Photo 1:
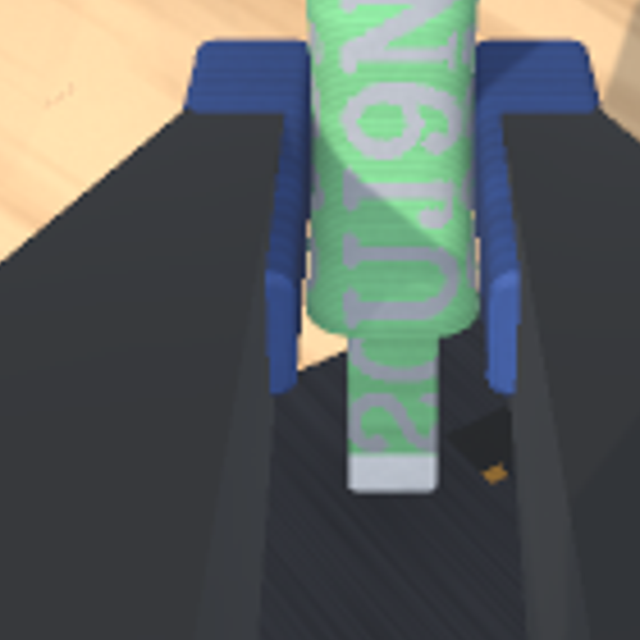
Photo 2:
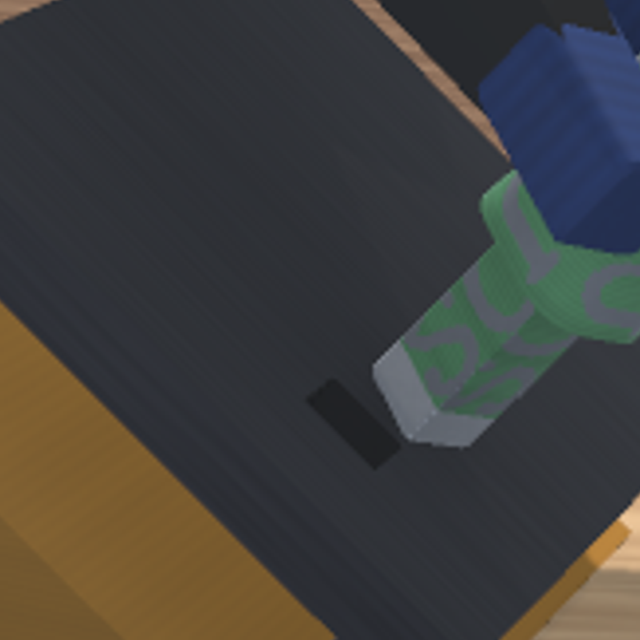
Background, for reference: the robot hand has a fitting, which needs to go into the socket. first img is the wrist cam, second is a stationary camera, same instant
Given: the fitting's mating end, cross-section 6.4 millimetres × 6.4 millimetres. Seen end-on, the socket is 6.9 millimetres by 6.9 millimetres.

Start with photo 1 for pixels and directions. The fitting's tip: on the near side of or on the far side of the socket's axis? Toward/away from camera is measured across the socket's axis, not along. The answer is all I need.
near side
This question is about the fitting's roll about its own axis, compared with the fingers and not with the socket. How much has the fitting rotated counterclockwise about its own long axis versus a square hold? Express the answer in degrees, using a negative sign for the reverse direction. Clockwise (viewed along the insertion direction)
0.0
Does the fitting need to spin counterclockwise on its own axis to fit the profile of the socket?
yes
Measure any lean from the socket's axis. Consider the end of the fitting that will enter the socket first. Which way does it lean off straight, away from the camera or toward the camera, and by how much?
Toward the camera, 4.7°
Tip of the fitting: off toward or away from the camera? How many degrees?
Toward, 4.7°
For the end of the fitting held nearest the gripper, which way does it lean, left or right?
right
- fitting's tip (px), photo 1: (392, 466)
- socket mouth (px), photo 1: (503, 441)
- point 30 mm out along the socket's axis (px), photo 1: (474, 111)
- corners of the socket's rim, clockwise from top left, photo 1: (442, 435), (516, 400), (565, 446), (490, 483)
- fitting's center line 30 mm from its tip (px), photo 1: (392, 113)
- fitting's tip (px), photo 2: (418, 409)
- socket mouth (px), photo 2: (353, 423)
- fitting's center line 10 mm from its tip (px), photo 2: (506, 321)
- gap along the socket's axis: 0.6 mm
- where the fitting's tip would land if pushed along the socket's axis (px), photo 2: (412, 415)
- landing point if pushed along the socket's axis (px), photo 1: (393, 472)
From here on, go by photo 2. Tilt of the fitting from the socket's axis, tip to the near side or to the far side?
far side
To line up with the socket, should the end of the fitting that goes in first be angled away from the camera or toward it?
toward
